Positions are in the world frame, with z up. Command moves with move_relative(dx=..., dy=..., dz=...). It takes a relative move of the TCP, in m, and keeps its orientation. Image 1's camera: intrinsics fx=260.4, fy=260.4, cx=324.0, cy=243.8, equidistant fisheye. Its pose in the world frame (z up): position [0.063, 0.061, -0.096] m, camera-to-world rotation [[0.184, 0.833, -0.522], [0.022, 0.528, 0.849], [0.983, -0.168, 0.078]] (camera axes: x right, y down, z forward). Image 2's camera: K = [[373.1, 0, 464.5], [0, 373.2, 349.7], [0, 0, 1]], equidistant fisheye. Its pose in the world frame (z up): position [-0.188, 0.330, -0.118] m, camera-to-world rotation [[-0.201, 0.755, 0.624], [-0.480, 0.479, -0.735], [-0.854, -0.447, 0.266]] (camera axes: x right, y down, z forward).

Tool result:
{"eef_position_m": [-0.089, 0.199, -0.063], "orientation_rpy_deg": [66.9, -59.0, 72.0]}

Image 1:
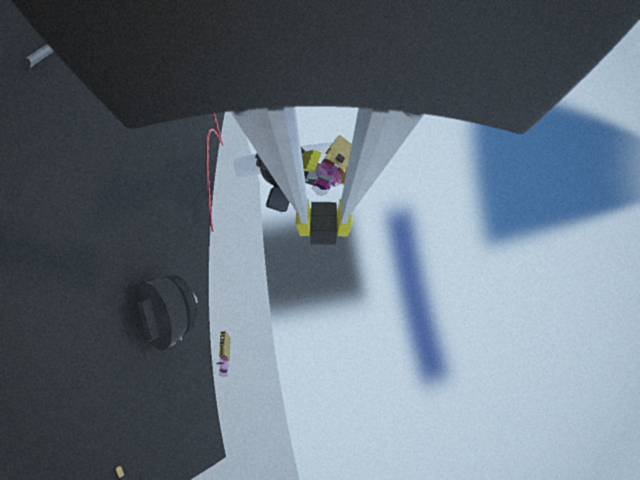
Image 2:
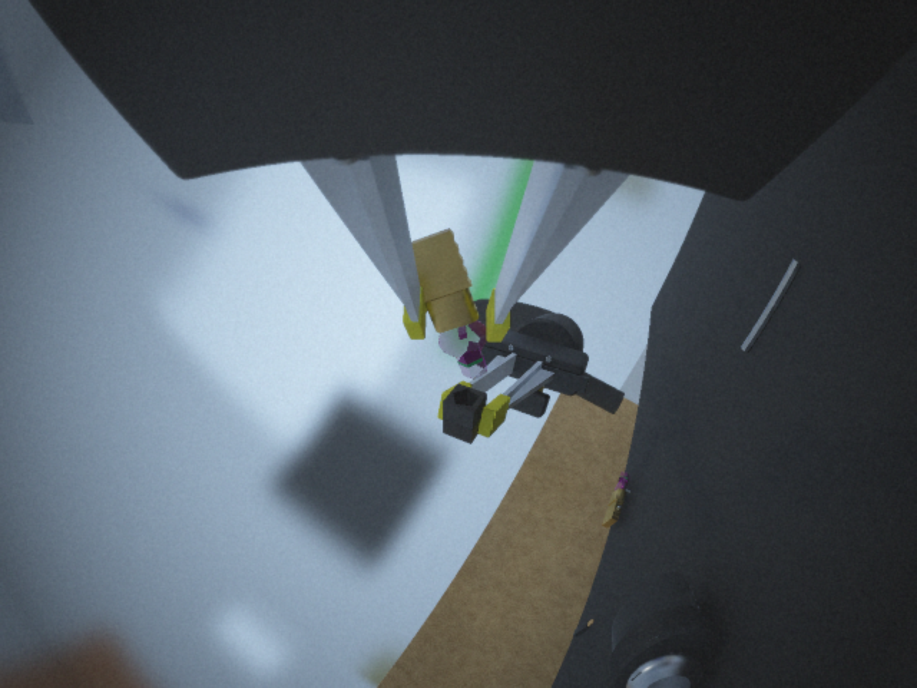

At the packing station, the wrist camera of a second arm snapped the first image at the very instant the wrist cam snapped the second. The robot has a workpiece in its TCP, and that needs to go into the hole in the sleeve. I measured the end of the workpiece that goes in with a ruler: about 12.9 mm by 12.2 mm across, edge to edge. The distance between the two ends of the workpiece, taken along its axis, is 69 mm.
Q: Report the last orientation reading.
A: [66.9, -59.0, 72.0]
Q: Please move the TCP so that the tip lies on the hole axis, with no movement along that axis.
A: move_relative(dx=0.001, dy=0.004, dz=0.003)
